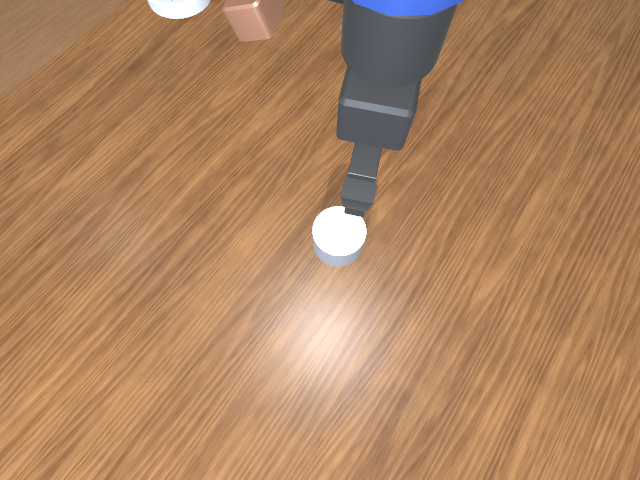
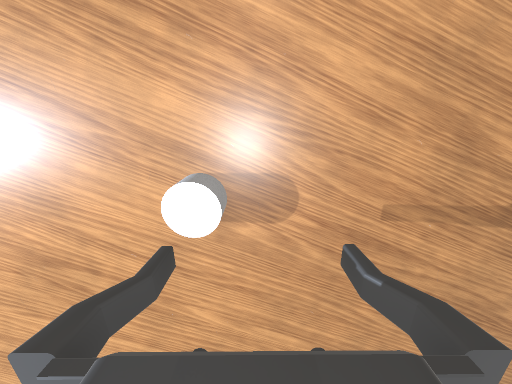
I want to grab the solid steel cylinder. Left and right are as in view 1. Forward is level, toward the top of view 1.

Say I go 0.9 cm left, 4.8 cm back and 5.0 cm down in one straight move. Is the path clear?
Yes
